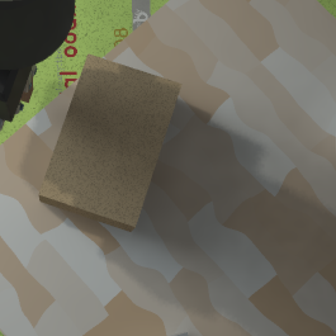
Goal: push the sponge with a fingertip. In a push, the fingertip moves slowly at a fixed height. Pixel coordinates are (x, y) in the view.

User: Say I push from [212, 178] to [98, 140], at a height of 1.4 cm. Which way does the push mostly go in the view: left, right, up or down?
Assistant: left

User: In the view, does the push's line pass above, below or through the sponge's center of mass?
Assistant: Through it

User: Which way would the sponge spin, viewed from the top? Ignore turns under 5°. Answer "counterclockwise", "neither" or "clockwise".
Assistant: neither
